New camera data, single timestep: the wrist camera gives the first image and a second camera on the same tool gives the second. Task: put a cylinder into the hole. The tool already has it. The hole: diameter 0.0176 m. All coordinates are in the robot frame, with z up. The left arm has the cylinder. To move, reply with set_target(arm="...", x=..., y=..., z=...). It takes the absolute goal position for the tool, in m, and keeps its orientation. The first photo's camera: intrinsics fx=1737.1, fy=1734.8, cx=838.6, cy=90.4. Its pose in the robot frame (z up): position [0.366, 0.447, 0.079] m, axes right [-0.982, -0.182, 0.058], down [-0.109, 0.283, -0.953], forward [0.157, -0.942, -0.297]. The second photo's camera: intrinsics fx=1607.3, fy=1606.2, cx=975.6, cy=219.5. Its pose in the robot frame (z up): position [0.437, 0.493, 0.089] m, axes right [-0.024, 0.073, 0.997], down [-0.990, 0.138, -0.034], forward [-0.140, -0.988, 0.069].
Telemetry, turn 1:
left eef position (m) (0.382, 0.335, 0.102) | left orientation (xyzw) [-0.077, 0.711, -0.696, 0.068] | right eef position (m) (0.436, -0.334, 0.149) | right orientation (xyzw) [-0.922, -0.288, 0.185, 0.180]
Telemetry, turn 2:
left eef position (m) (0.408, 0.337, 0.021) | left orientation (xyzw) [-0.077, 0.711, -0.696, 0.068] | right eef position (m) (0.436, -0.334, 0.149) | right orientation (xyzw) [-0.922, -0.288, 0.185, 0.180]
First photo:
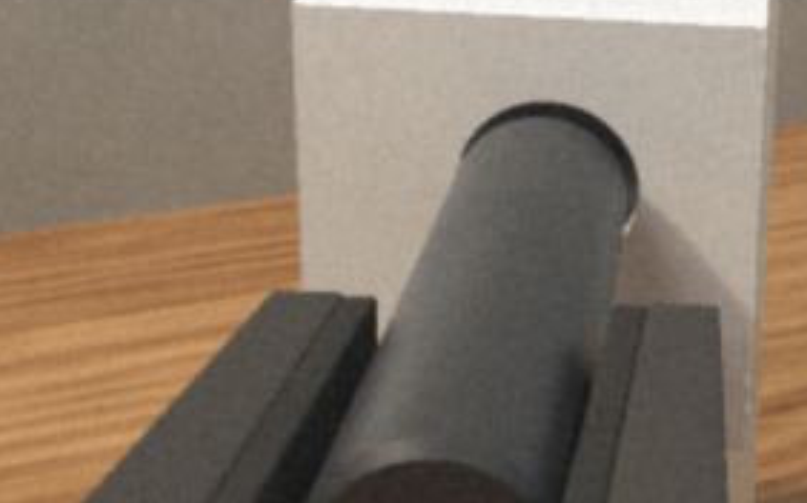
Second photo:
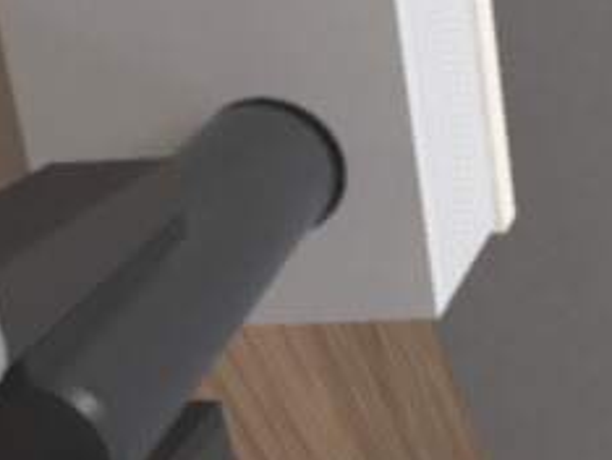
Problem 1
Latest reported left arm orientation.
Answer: [-0.077, 0.711, -0.696, 0.068]

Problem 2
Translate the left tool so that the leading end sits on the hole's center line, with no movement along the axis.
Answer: set_target(arm="left", x=0.408, y=0.337, z=0.021)
